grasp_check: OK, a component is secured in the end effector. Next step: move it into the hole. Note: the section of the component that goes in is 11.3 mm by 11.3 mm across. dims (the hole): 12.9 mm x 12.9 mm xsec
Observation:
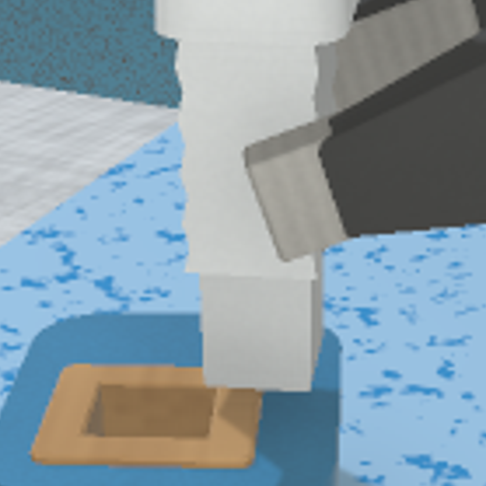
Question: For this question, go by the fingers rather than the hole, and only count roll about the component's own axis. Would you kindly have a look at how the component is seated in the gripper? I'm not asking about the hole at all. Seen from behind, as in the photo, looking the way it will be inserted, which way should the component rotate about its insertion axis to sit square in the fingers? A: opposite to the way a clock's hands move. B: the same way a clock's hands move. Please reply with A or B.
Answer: A
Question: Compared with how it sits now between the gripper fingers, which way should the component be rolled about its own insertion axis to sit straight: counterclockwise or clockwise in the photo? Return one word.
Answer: counterclockwise
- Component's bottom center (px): (264, 363)
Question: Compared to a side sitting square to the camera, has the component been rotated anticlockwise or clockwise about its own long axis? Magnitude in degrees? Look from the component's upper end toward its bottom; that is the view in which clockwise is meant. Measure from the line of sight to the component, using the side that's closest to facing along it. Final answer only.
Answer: Clockwise, 9°
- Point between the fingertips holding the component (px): (250, 156)
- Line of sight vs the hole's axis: 65°
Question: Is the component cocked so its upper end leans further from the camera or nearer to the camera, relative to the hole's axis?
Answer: Nearer
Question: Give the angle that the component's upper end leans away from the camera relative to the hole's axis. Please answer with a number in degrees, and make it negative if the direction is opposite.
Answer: -6
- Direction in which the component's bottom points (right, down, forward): [0.01, 0.79, 0.62]
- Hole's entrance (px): (152, 408)
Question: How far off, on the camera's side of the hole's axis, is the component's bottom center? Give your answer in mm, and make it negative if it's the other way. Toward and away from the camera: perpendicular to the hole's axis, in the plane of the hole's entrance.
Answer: -4.6
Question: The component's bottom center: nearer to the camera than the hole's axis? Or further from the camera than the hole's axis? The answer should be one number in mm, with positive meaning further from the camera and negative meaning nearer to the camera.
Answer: 4.6
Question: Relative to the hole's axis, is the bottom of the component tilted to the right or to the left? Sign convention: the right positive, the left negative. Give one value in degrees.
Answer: 1
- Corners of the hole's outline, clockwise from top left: (100, 381), (217, 384), (207, 437), (83, 434)
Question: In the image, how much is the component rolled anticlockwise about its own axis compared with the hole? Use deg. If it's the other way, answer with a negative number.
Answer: -5
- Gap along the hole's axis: 2.8 mm
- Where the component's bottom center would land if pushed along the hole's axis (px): (264, 387)
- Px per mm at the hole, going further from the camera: 4.1
